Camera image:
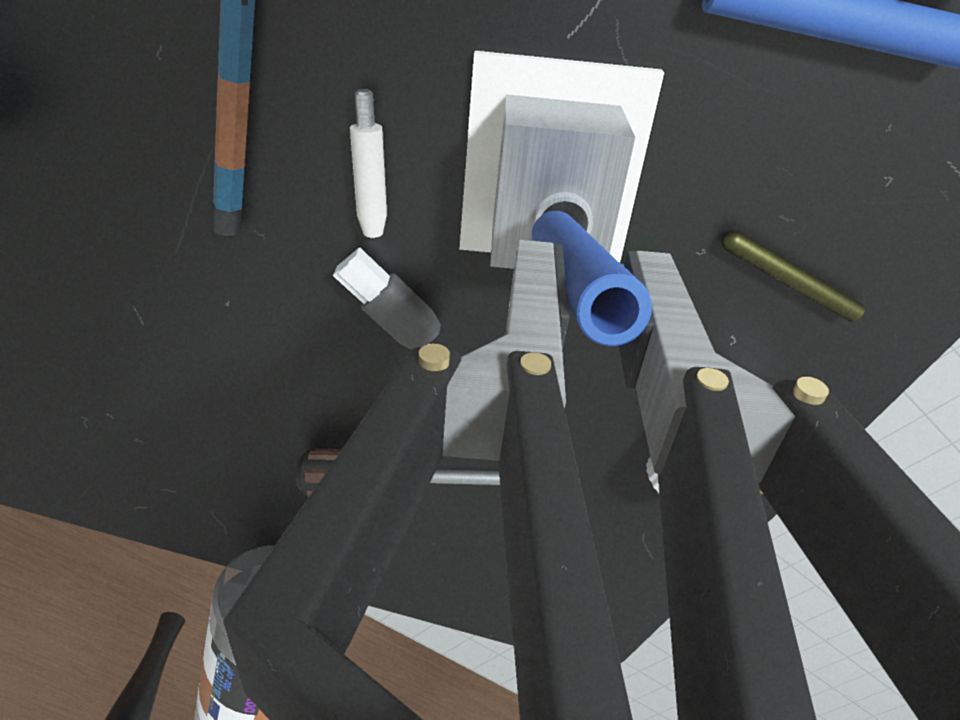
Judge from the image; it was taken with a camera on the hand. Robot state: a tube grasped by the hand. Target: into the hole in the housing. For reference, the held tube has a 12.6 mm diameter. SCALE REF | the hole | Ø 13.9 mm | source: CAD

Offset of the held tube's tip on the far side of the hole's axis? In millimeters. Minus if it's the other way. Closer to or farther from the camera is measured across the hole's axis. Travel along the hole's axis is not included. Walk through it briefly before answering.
Tip at (554, 234), hole at (563, 224)
Gap along the axis ≈ 10.0 mm
Pushed straight in, it lands at (552, 218)
Its miss has a component of 7.1 px closer to the camera
Scale that way ≈ 3.26 px/mm
Offset = 7.1 / 3.26 = 2.2 mm
Answer: -2.2
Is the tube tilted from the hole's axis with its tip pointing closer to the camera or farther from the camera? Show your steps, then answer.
Tip at (554, 234)
50 mm back along its center line: (588, 277)
If it were straight, that would be at (567, 338)
The difference has a component of 52.8 px closer to the camera
At about 4.1 px/mm, that's 52.8 / 4.1 = 12.9 mm
Its back end leans asin(12.9 / 50) = 15° that way, so its tip points farther from the camera
Answer: Farther
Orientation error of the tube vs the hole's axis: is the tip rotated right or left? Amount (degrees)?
Left, 7°
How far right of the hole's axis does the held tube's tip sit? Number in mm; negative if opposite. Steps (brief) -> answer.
Tip at (554, 234), hole at (563, 224)
Gap along the axis ≈ 10.0 mm
Pushed straight in, it lands at (552, 218)
Its miss has a component of 10.2 px left
Scale that way ≈ 3.57 px/mm
Offset = 10.2 / 3.57 = 2.9 mm
Answer: -2.9
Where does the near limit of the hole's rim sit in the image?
(560, 201)
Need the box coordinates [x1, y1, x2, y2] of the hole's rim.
[539, 201, 588, 246]
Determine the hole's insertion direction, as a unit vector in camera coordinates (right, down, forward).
[0.03, -0.59, 0.81]
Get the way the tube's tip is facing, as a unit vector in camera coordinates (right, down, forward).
[-0.03, -0.34, 0.94]
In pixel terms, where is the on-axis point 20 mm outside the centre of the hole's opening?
(568, 257)
